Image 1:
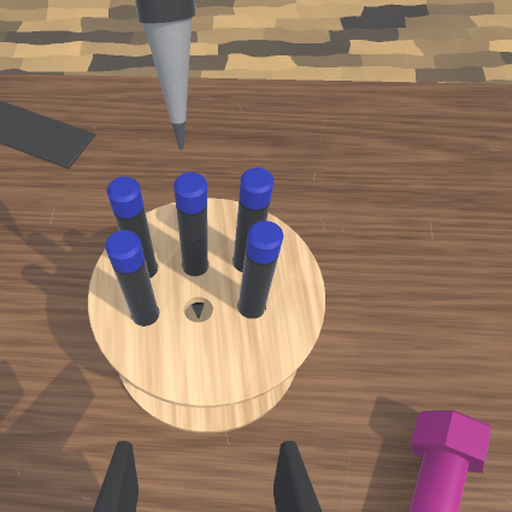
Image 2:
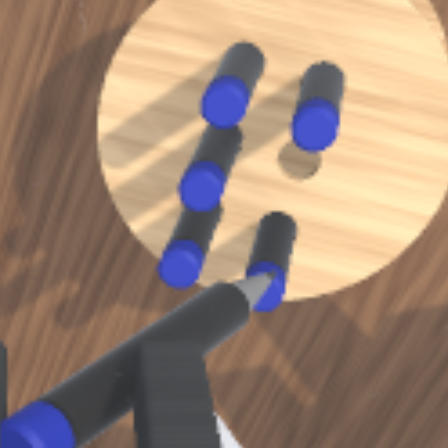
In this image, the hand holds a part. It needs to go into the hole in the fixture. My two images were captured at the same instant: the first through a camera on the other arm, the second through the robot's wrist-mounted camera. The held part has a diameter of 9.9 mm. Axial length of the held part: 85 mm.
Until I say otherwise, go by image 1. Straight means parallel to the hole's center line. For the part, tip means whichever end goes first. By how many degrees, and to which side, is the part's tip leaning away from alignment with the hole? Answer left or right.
2 degrees, right

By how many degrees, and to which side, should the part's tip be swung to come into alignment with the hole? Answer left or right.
2 degrees, left

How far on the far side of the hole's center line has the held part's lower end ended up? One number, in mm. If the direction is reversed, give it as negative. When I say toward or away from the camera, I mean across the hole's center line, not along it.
-0.2

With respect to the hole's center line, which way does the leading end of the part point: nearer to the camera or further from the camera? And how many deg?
nearer, 20 degrees

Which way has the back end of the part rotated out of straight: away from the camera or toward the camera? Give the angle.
Away from the camera, 20°
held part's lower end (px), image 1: (181, 149)
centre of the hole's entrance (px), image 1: (198, 309)
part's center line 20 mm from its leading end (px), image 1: (167, 25)
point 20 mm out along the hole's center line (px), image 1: (196, 279)
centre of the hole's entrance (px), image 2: (298, 160)
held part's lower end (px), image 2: (274, 272)
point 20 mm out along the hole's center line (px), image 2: (293, 185)
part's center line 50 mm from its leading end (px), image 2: (144, 364)
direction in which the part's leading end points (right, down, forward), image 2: [0.58, -0.36, 0.73]
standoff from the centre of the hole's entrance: 69.4 mm
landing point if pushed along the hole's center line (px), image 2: (297, 166)
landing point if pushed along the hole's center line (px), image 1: (194, 310)

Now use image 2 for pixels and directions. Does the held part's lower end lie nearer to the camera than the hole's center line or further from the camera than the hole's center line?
further
